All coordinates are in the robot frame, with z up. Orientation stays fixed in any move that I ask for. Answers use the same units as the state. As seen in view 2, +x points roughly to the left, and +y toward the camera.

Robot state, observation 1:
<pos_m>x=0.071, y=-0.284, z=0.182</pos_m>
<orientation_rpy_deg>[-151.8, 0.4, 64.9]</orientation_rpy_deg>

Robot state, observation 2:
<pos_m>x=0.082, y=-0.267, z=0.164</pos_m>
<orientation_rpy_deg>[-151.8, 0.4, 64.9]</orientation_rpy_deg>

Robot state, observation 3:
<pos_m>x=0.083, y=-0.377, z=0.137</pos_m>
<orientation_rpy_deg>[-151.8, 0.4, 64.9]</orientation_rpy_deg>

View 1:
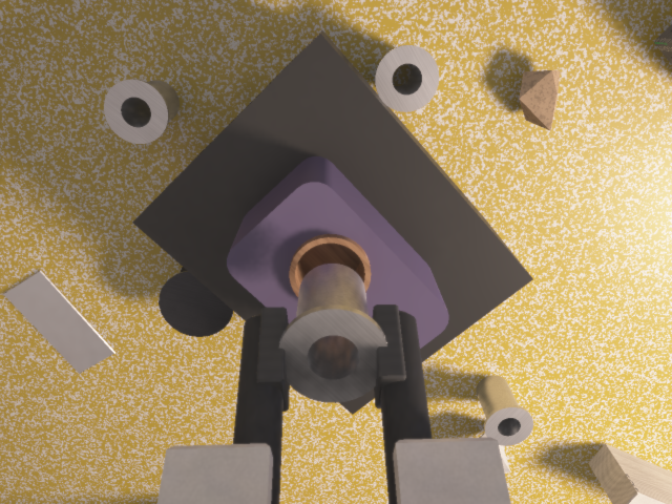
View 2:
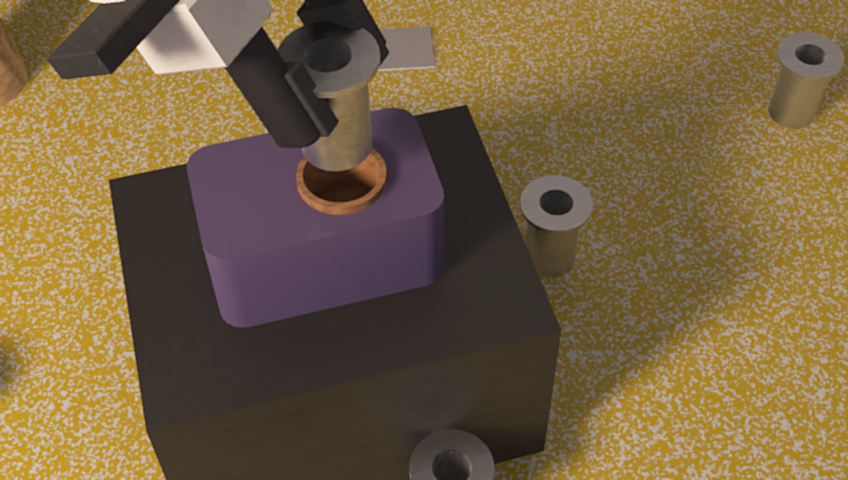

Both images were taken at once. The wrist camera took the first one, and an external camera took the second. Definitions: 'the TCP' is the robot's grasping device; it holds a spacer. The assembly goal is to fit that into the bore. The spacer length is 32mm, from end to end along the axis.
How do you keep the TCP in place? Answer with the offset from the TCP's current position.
x=0.000, y=0.000, z=0.000

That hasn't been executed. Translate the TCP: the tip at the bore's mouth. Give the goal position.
x=0.083, y=-0.377, z=0.125
